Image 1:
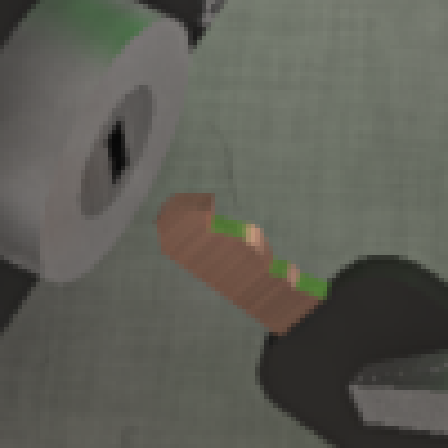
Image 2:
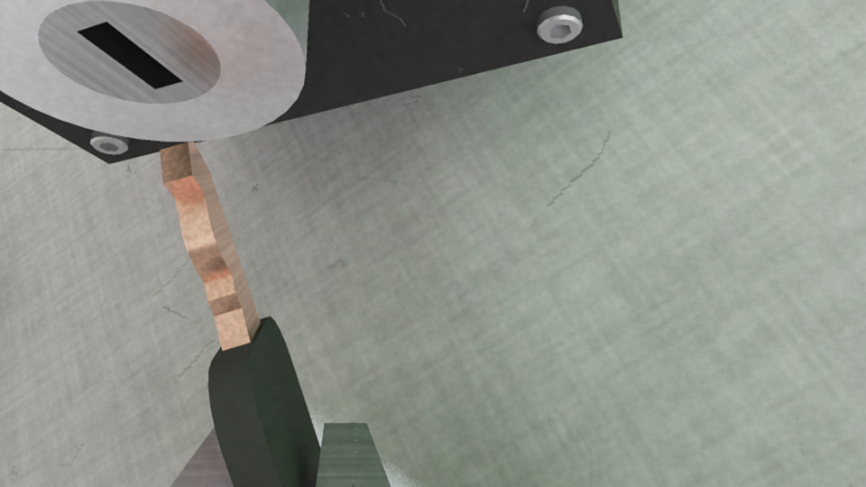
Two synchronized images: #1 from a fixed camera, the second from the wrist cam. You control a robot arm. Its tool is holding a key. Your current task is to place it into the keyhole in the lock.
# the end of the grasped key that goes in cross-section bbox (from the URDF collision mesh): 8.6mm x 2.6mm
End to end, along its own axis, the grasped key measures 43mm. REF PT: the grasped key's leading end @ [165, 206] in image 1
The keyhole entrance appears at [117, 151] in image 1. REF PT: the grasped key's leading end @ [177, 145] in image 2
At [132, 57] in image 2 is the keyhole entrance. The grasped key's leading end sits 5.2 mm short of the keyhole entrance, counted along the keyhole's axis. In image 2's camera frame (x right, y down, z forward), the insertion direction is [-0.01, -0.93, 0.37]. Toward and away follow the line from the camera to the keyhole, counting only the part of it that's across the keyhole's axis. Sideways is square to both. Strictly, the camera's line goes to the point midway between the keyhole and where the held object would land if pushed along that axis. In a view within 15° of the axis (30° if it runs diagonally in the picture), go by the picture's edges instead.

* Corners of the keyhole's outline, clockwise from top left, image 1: [121, 115], [129, 163], [113, 186], [104, 140]
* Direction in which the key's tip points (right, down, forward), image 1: [-0.75, -0.57, -0.33]
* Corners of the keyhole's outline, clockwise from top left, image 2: [76, 31], [106, 20], [183, 81], [155, 89]
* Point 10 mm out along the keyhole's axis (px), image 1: [203, 191]
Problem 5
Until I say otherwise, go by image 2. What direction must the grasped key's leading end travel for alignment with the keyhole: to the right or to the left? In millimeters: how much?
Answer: Left, 5 mm
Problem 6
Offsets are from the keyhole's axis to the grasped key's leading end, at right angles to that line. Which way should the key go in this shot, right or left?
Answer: It should go left.
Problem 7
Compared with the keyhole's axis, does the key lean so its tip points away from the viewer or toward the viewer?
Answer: Toward
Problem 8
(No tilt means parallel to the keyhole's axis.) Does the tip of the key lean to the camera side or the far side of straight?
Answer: It leans to the camera side, by 23°.
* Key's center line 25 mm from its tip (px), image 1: [353, 341]
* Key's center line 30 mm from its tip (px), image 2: [279, 447]
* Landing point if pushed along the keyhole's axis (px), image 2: [183, 97]
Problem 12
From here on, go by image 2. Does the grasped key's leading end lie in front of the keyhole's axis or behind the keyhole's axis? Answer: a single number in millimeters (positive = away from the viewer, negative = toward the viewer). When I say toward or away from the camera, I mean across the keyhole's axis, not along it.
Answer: 5
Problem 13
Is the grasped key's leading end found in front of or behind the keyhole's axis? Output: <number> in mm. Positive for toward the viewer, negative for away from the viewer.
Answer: -5
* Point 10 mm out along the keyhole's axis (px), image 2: [116, 161]
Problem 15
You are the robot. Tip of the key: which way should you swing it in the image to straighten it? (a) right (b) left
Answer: a
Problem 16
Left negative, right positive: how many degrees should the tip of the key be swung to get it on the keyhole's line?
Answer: 26°
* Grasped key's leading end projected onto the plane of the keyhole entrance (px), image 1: [122, 186]
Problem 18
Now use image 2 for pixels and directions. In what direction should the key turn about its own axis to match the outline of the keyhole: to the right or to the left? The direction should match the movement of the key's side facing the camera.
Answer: Left
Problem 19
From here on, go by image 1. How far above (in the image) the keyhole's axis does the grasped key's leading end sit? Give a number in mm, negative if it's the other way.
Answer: -3
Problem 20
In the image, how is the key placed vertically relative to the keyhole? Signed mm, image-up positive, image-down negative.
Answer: -3 mm
